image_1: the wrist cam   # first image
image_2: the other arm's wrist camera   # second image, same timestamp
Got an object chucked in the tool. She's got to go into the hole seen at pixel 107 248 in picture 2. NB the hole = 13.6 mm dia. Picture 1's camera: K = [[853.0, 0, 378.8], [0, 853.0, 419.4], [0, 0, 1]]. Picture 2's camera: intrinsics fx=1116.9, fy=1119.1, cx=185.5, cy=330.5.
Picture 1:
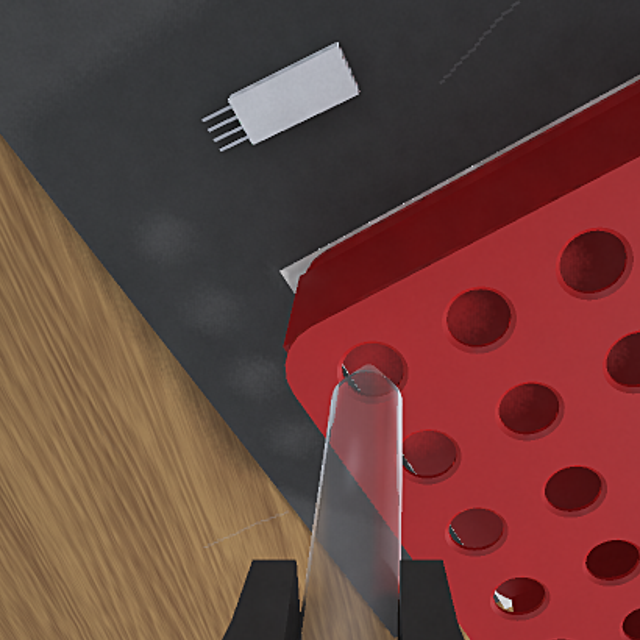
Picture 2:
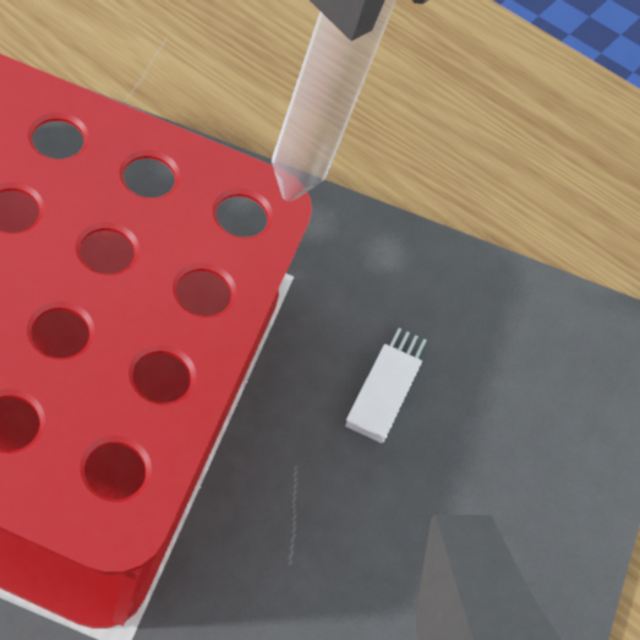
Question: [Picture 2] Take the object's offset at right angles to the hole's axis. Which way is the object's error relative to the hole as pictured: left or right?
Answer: Right

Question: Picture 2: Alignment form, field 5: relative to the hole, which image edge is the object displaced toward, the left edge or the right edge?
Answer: Right edge

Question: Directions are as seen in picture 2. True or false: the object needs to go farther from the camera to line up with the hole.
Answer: False

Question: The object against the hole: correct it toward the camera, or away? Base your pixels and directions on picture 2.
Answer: toward the camera
